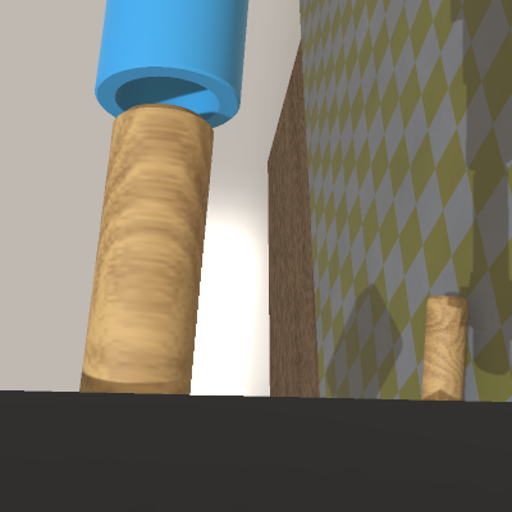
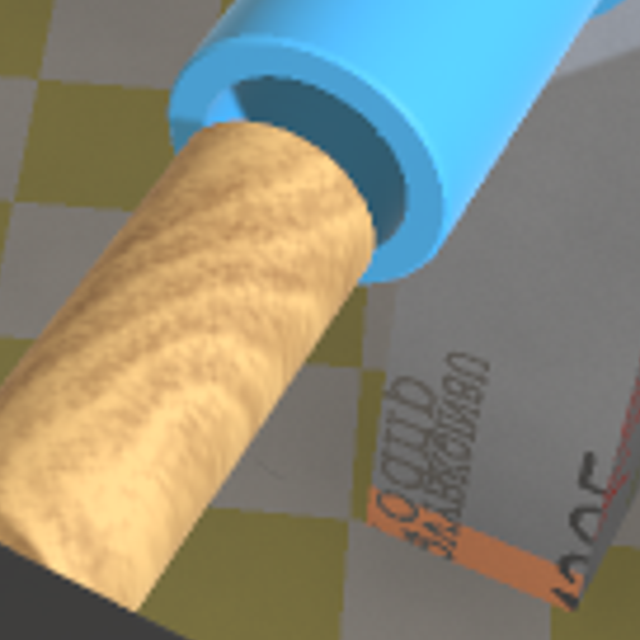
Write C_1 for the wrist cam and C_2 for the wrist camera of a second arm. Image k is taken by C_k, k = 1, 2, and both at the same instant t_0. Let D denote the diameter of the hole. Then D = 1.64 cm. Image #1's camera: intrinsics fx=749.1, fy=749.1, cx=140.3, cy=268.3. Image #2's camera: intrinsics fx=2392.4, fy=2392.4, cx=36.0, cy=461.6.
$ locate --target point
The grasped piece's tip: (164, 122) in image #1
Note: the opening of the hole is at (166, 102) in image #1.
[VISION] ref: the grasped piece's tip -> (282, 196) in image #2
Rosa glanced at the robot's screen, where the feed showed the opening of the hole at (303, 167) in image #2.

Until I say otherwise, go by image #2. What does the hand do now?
It's lined up and straight, so push it straight in.
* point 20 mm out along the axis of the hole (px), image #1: (153, 224)
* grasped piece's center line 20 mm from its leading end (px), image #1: (150, 246)
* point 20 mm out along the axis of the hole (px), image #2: (173, 351)
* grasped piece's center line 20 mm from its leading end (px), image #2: (148, 384)
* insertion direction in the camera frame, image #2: [0.50, -0.69, 0.52]
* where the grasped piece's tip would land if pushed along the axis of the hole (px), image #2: (303, 167)
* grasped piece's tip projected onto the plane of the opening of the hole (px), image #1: (166, 102)
